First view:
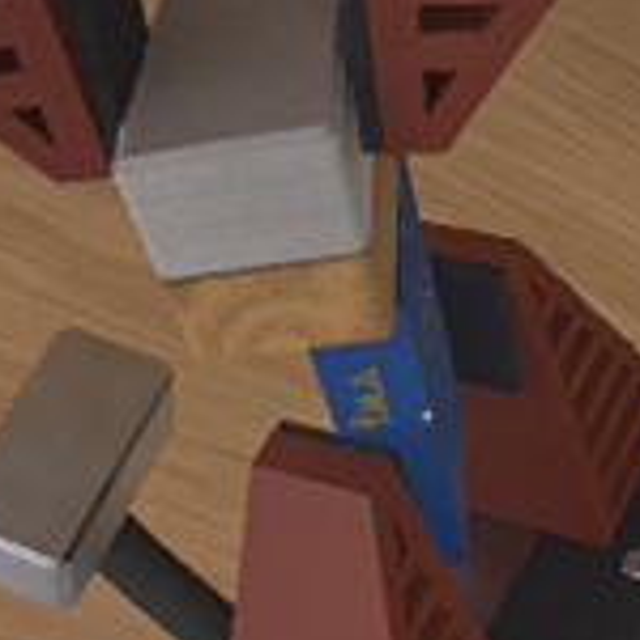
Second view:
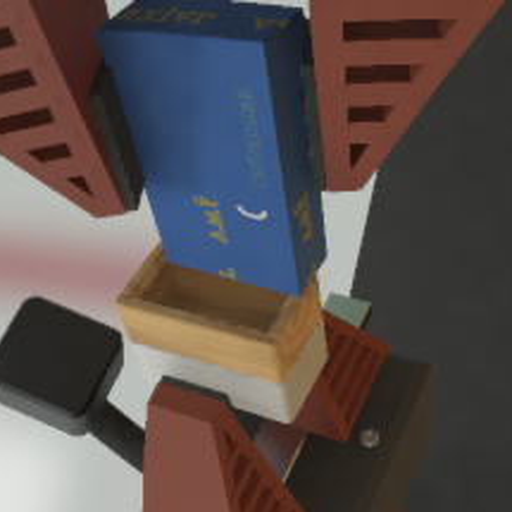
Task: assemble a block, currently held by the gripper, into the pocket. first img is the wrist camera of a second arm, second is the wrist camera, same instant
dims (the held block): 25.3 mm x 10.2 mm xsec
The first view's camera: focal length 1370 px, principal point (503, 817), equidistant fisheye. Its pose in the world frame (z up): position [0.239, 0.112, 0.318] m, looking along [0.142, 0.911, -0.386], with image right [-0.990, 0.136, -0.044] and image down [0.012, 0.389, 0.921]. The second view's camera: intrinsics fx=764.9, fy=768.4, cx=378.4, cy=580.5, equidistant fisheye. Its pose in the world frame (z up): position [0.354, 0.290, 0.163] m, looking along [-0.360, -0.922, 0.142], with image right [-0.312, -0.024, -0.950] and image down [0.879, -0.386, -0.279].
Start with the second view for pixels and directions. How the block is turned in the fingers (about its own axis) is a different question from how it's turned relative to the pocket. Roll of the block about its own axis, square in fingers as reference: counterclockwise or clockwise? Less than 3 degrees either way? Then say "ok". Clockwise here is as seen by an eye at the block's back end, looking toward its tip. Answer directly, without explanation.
clockwise
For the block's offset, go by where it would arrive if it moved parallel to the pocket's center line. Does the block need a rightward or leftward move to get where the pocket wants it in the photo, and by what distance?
Leftward, 7 mm
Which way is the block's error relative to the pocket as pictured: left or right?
Right
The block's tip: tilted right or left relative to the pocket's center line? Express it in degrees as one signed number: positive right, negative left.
0
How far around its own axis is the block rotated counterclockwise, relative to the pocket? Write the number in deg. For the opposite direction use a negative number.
-1
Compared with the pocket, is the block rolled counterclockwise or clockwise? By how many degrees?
clockwise, 1 degree
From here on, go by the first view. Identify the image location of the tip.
(351, 223)
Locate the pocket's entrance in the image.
(304, 226)
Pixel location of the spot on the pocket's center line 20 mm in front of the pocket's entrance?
(347, 360)
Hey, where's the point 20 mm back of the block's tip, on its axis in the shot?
(387, 351)
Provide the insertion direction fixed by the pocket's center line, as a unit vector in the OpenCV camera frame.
[-0.11, -0.37, -0.92]
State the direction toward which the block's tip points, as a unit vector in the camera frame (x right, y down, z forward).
[-0.11, -0.37, -0.92]
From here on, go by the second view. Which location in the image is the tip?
(246, 259)
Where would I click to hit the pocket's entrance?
(213, 287)
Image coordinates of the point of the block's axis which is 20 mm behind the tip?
(226, 167)
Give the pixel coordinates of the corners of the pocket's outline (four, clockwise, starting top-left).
(167, 252), (294, 282), (265, 327), (136, 294)
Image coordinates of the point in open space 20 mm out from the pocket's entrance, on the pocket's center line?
(189, 202)
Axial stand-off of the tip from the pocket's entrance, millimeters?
6 mm
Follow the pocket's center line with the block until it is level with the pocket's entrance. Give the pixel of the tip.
(251, 282)
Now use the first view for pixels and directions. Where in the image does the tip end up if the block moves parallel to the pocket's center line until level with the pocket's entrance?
(340, 181)
